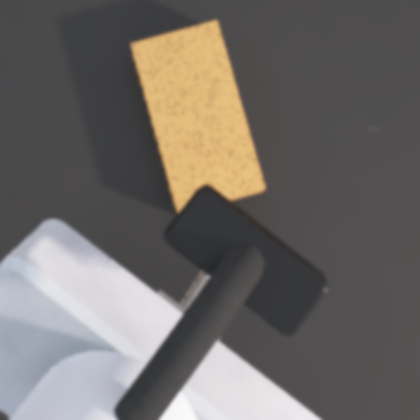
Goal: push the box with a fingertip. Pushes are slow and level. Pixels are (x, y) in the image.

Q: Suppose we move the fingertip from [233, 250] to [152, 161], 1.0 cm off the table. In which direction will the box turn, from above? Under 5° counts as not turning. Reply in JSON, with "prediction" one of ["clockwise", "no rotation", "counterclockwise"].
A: {"prediction": "clockwise"}
